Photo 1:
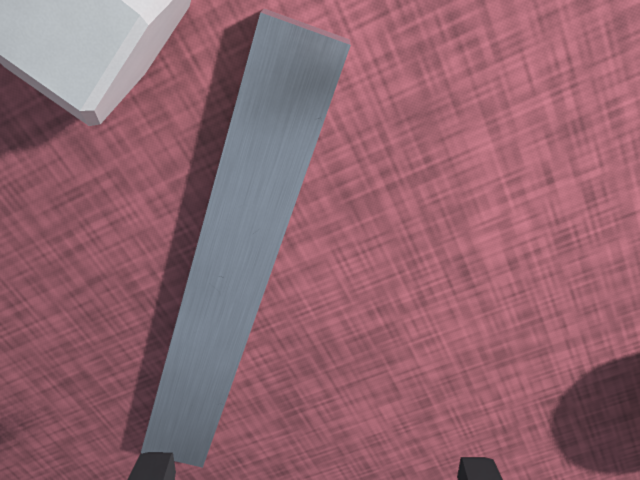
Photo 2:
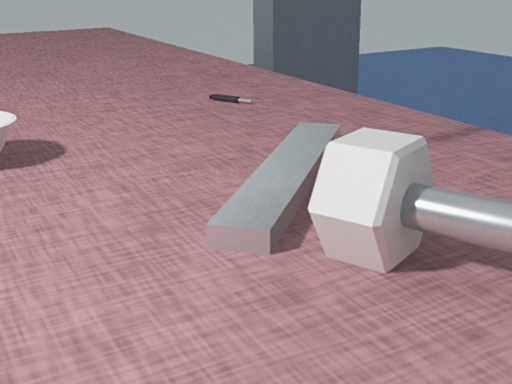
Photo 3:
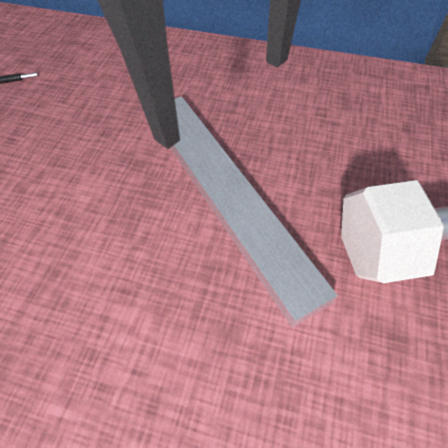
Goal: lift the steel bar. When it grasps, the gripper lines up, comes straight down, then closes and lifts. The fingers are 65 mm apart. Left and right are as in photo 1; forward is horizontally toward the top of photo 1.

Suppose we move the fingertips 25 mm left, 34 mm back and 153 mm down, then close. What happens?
A finger hits the steel bar on the way in.

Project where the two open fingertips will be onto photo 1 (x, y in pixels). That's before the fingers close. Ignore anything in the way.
(206, 260) and (336, 262)

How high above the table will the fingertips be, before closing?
0 mm
